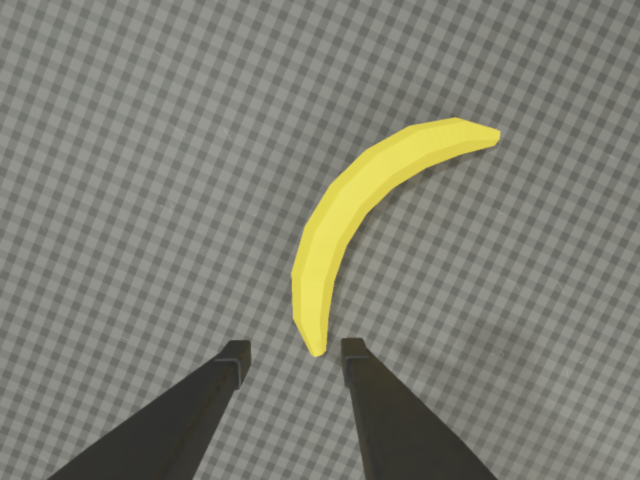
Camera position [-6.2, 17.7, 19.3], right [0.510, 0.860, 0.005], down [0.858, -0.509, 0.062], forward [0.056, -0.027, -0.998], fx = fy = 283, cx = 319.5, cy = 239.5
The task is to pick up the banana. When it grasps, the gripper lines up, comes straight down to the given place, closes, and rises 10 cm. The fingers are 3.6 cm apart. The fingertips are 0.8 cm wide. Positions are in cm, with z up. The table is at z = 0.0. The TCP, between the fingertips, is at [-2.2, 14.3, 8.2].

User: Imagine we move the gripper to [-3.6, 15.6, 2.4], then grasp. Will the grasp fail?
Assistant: Yes.

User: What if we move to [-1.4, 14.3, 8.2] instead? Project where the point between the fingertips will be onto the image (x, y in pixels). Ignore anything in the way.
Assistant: [305, 367]

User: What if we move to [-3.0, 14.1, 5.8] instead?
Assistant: [287, 318]

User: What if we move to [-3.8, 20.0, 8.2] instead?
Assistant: [399, 246]

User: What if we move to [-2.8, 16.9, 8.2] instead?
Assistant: [344, 307]

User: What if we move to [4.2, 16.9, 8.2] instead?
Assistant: [429, 449]

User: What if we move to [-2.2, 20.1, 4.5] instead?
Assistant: [395, 265]

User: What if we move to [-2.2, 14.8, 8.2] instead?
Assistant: [306, 346]
